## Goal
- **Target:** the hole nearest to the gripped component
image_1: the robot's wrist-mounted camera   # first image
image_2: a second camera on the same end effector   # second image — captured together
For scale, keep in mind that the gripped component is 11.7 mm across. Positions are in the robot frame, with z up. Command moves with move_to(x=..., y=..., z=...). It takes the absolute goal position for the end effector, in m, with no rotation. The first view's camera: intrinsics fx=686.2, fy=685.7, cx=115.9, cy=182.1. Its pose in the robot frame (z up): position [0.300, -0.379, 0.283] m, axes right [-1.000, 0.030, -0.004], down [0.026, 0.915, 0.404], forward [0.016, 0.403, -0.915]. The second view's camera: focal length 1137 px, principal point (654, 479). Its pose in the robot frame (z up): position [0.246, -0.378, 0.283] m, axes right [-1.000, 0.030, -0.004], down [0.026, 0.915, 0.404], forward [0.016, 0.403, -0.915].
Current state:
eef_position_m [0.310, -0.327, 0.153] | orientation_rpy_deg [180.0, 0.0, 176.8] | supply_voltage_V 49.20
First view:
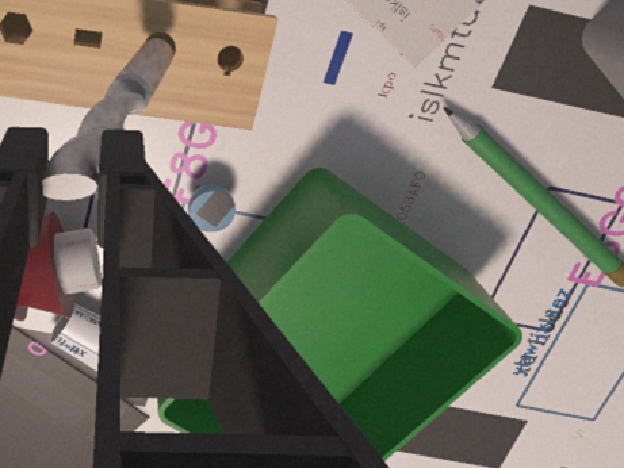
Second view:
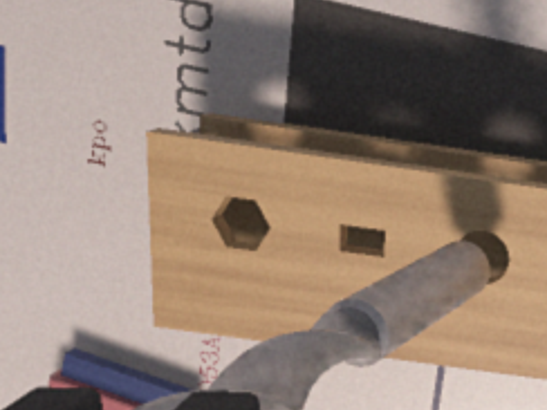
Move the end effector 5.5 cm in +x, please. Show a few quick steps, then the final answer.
Now at [0.310, -0.327, 0.153]
Move by [0.055, 0.000, 0.000]
x: 0.310 + 0.055 = 0.365
y: -0.327 + 0.000 = -0.327
z: 0.153 + 0.000 = 0.153
Answer: move_to(x=0.365, y=-0.327, z=0.153)
